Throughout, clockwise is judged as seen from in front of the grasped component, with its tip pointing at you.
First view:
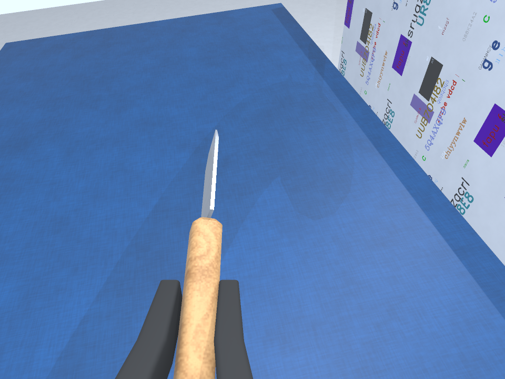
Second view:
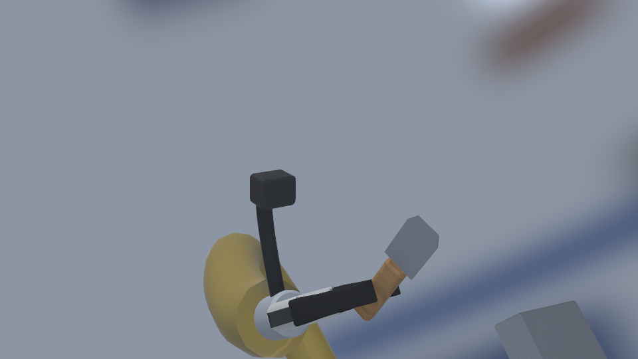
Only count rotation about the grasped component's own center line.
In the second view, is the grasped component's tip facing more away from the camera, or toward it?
toward
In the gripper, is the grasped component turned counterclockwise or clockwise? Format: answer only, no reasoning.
counterclockwise
